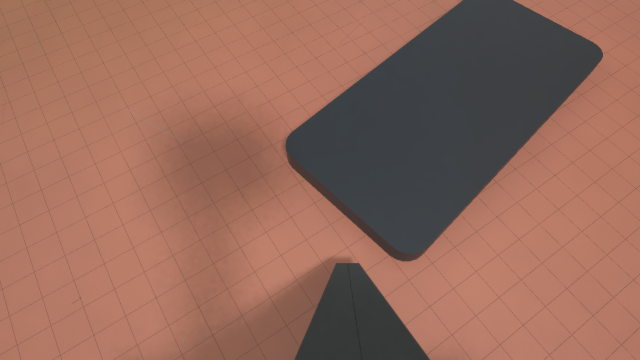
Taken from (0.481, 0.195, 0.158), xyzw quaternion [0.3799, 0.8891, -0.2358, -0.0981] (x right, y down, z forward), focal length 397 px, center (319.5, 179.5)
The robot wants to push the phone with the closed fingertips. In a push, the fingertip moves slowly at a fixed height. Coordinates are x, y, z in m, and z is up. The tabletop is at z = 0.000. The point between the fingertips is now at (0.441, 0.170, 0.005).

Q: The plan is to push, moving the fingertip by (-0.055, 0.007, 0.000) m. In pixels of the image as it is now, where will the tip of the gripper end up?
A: (444, 190)

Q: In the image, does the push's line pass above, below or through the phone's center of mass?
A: Below it

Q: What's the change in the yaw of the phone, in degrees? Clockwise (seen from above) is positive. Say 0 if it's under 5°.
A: -10
